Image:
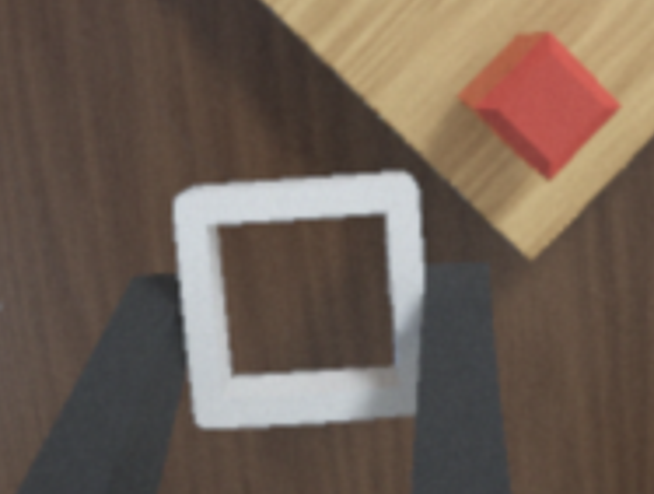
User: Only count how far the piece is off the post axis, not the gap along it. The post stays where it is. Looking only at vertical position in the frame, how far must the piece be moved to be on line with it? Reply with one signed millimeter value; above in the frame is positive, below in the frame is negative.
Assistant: +18.9 mm
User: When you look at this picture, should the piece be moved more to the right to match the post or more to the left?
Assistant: right
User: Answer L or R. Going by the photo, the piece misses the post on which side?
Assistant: L
